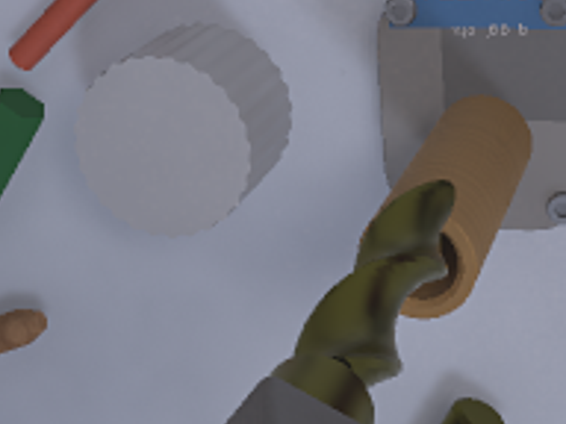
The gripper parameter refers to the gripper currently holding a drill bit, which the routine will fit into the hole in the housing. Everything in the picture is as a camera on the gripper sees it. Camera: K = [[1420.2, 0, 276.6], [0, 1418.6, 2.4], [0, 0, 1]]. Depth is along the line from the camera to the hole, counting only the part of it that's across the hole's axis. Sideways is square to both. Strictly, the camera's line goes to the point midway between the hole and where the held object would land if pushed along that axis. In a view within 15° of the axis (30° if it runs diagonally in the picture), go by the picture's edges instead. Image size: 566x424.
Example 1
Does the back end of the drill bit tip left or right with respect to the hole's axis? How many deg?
0.2° right

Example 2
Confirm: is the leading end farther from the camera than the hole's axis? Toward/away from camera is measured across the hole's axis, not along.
No

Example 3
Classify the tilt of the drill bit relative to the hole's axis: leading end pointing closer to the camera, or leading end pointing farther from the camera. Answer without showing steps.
Farther

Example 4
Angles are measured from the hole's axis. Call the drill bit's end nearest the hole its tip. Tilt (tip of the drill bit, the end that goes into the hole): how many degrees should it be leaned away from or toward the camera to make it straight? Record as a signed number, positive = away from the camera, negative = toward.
-2.8°
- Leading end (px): (428, 214)
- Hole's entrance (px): (416, 263)
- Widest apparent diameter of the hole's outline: 85 px
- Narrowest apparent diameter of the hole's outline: 75 px
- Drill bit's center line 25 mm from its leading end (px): (395, 272)
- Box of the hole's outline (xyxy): [375, 224, 457, 302]
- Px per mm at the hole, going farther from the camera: 5.7
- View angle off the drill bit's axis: 21.7°
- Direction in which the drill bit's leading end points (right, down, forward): [0.28, -0.18, 0.94]
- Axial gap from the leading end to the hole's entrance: 3.8 mm
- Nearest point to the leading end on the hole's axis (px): (410, 273)
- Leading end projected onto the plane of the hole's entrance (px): (434, 205)
